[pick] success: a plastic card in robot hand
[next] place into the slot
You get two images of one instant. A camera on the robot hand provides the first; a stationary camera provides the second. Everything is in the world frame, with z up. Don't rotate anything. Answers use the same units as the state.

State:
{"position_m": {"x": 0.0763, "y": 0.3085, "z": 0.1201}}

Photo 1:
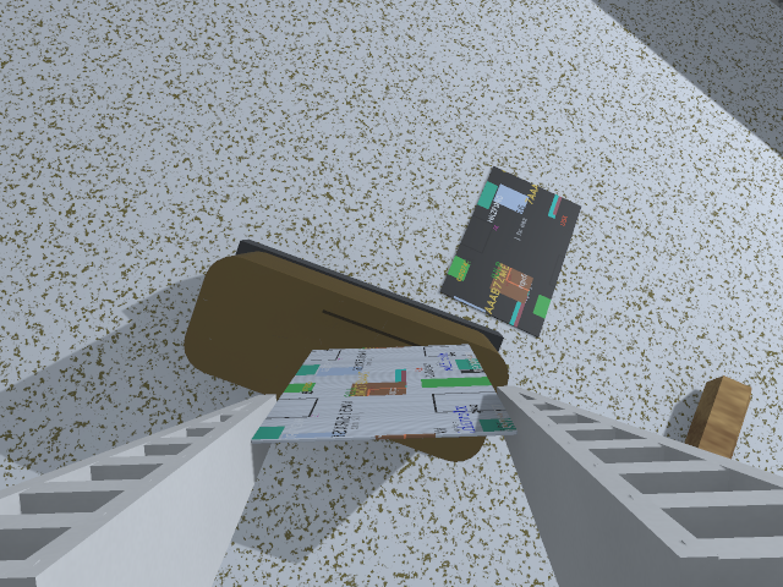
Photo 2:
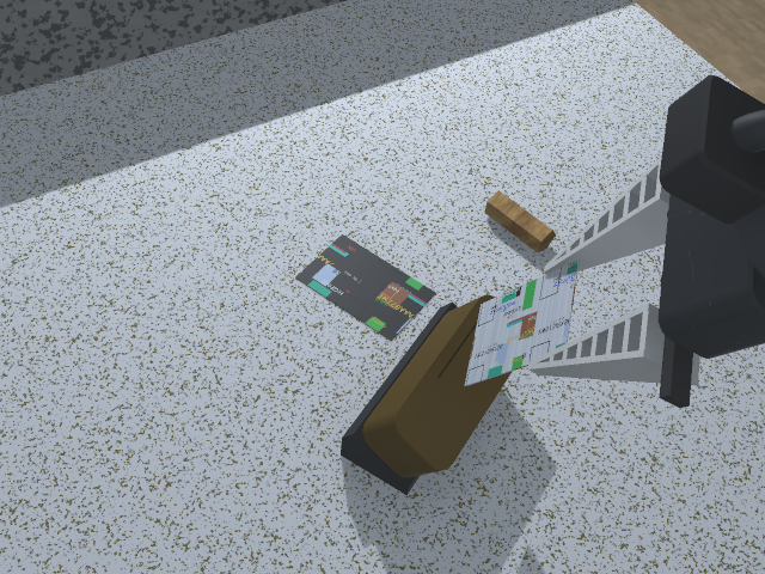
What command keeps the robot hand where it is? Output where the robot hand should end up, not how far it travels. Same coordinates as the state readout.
{"x": 0.0763, "y": 0.3085, "z": 0.1201}
